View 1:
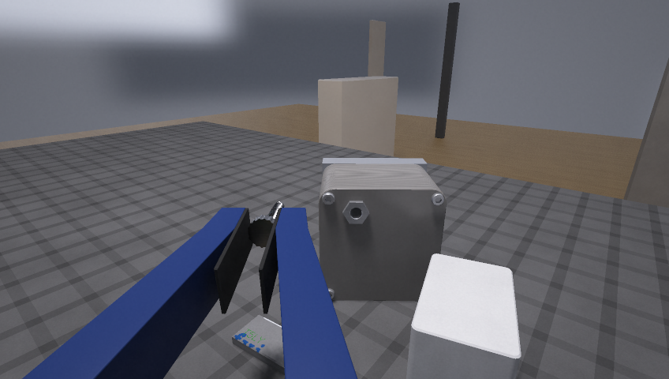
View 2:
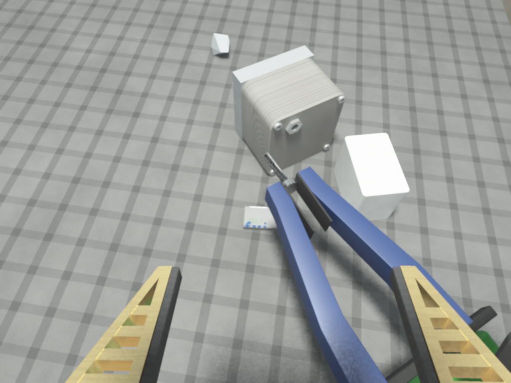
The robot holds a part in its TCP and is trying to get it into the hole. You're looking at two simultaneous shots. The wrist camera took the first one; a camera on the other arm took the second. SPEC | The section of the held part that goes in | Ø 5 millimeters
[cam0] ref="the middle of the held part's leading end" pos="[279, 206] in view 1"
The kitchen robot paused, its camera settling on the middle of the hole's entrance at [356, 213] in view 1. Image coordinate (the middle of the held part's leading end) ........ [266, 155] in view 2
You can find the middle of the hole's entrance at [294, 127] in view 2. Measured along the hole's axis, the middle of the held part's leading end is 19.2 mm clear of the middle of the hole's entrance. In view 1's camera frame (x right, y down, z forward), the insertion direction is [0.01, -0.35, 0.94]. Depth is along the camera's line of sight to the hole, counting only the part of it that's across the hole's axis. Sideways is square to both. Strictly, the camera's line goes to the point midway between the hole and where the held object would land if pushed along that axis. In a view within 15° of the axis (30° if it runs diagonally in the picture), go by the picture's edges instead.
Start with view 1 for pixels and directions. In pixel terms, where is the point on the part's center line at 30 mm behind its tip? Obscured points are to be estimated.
[264, 230]
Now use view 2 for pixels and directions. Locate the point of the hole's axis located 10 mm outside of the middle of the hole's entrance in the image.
[302, 136]
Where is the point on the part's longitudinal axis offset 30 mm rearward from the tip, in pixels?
[288, 185]
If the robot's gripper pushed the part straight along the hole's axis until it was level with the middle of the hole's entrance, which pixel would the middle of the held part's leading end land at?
[252, 135]
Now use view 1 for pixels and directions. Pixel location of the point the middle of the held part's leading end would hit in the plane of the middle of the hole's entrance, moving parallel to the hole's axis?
[285, 191]
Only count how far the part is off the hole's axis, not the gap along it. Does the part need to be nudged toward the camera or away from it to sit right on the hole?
Away from it
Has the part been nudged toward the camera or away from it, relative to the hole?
Toward it
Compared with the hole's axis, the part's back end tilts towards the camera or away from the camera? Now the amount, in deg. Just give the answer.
towards, 5.2°
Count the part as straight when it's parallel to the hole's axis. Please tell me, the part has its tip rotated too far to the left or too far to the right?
Too far to the right.
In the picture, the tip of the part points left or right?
right
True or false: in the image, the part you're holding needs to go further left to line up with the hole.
False
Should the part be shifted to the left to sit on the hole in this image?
No
